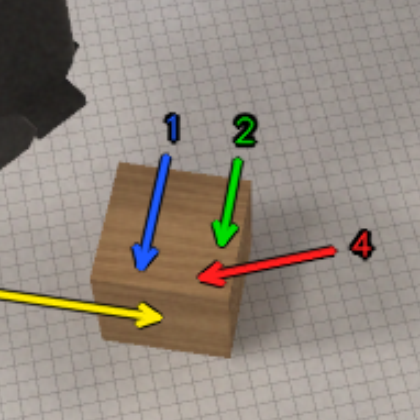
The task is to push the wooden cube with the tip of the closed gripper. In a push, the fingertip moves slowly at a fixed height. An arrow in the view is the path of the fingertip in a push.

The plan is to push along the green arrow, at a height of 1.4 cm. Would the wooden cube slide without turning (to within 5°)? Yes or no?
No
